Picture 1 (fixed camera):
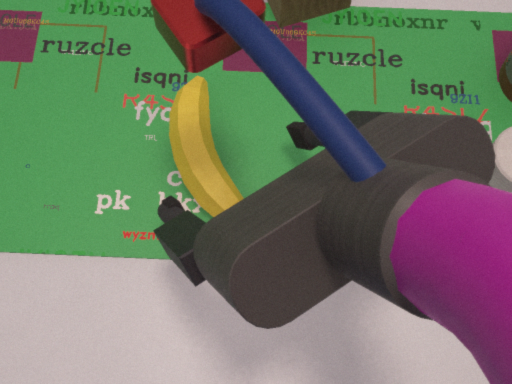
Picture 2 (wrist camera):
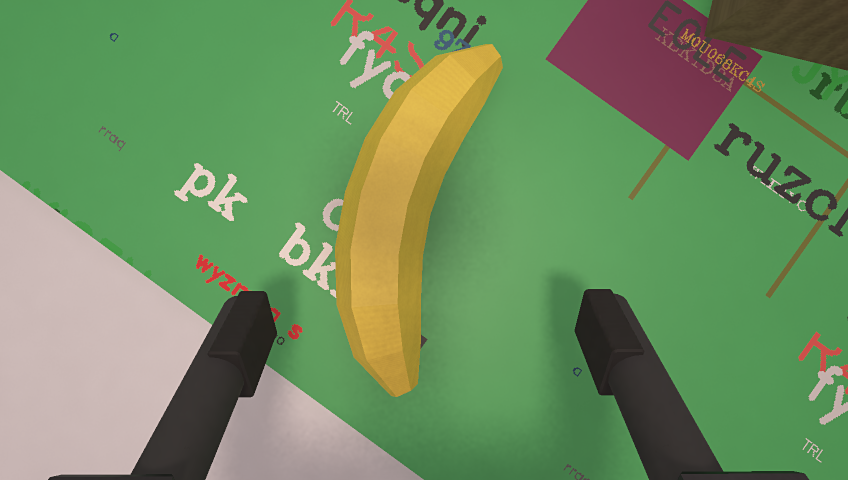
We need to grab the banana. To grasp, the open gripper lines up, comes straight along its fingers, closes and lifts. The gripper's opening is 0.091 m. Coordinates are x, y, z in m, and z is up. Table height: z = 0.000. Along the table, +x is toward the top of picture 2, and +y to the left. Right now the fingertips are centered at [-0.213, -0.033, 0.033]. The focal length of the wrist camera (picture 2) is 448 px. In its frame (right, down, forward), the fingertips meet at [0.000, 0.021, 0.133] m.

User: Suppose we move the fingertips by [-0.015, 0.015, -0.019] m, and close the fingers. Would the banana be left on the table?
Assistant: Yes.

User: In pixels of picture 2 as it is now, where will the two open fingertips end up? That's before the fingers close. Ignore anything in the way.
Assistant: [245, 350] and [514, 348]

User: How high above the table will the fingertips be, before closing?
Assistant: 0.014 m
